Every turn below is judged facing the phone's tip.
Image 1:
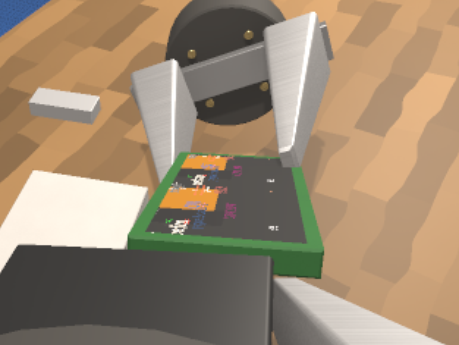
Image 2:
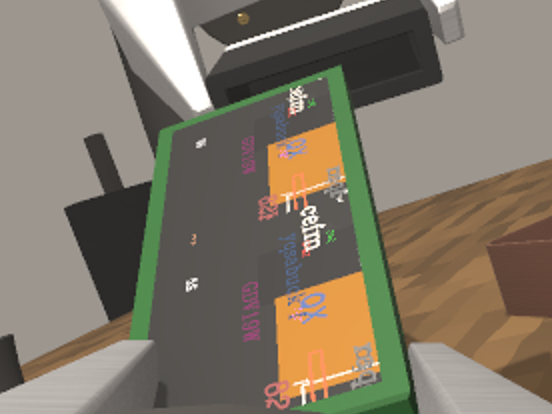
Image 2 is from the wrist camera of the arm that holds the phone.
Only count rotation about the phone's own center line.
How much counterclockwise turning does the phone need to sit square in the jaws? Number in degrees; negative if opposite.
20
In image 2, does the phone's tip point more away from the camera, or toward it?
Away
